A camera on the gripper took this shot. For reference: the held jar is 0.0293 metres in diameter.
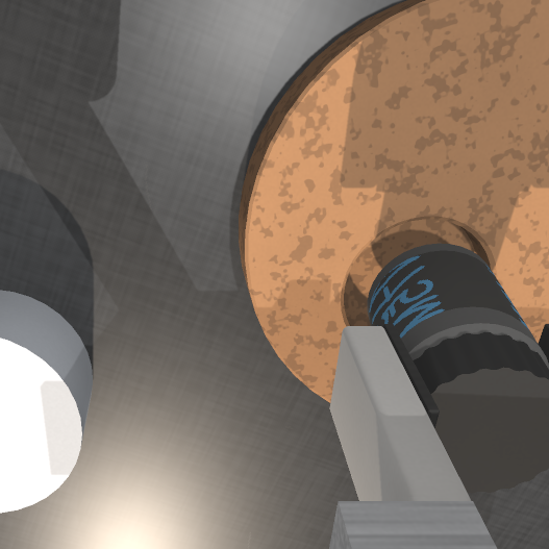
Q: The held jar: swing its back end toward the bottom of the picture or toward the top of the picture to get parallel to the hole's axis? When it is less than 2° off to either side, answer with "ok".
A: Up
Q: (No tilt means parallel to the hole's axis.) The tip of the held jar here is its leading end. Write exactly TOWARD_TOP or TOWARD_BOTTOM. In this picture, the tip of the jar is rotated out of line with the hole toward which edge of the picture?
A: TOWARD_TOP
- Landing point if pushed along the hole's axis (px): (424,292)
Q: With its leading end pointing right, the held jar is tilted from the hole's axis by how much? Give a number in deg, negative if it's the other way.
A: +7
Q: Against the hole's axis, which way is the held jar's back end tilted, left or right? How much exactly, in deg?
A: Left, 7°
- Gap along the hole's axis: 3 mm
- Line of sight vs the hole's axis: 28°
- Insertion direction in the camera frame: [0.00, -0.45, 0.90]
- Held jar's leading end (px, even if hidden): (428,297)
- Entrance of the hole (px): (418,292)
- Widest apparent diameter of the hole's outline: 155 px
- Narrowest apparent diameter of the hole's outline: 130 px
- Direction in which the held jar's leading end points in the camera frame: [0.12, -0.54, 0.83]
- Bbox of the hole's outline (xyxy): [344, 220, 492, 358]
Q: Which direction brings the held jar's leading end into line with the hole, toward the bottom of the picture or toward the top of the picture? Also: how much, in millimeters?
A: 0 mm
